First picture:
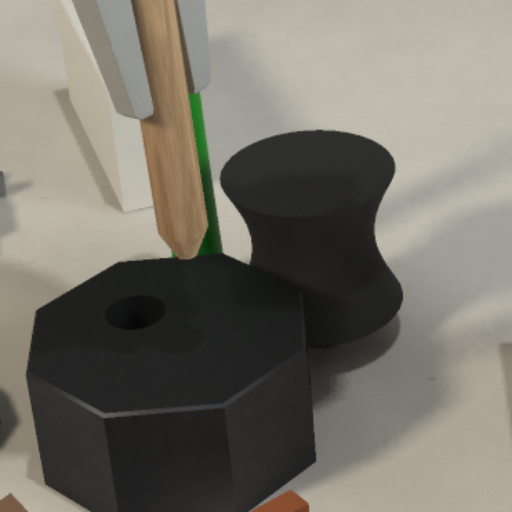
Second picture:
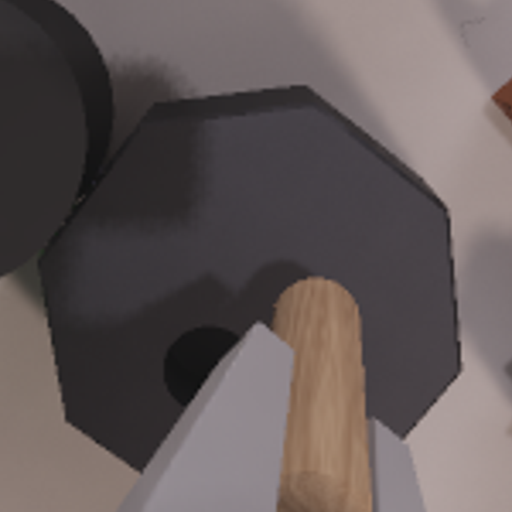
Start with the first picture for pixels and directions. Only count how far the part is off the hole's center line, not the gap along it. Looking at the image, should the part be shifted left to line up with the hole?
Yes

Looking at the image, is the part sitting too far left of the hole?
No

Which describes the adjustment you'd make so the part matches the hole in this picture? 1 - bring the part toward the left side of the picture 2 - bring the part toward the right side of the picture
1

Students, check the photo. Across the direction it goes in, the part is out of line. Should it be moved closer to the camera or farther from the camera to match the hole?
Farther

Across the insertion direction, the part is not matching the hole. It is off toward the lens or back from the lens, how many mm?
Toward the lens, 21.0 mm.

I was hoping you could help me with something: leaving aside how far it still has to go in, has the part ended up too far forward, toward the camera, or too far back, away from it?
forward

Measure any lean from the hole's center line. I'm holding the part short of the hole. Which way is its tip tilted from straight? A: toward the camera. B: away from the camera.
A

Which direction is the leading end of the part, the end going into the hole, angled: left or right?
right

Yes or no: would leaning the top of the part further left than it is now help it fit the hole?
no

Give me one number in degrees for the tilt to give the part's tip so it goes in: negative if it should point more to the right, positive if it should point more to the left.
+2°
